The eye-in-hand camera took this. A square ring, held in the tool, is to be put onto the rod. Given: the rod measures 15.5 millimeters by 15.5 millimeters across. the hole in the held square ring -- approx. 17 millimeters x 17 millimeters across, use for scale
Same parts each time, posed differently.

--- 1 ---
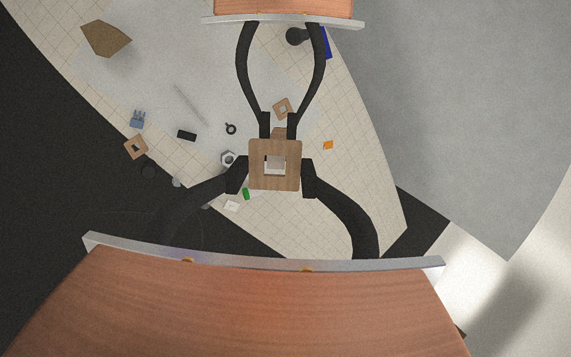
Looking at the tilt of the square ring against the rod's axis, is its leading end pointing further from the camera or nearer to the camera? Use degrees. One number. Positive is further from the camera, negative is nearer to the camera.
0
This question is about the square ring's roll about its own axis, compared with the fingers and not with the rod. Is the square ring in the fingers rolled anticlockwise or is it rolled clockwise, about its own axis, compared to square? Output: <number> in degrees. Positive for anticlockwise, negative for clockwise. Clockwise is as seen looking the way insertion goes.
0
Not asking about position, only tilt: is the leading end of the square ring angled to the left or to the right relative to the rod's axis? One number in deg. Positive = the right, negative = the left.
0
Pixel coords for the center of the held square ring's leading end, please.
(275, 164)
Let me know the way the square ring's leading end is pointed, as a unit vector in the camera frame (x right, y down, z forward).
[0.02, -0.37, 0.93]

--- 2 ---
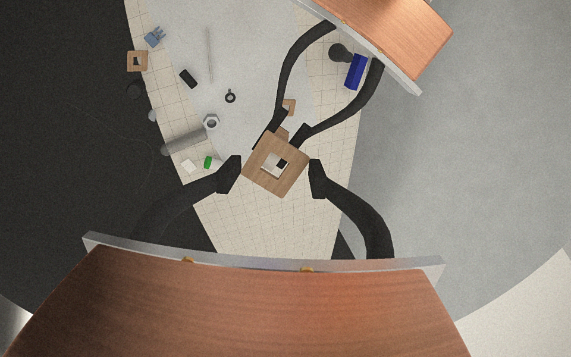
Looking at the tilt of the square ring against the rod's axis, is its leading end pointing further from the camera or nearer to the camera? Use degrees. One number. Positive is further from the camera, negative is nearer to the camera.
0
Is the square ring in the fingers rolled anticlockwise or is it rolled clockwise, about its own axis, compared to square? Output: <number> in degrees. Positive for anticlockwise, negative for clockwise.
-31
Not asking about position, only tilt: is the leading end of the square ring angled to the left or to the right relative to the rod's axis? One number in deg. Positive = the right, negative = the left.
0
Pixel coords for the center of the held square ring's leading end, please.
(274, 164)
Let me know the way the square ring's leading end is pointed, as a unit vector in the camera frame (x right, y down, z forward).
[0.02, -0.37, 0.93]

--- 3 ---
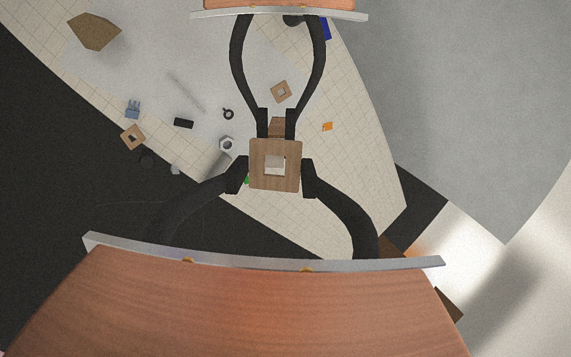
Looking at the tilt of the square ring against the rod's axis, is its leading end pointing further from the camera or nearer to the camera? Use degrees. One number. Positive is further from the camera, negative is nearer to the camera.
8
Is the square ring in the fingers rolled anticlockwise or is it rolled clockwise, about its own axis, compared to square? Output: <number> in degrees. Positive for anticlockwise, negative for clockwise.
-1
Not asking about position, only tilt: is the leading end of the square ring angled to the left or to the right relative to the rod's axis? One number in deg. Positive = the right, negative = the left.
8
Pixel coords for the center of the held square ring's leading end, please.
(275, 164)
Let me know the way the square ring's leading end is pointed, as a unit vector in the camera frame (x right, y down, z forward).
[0.13, -0.32, 0.94]
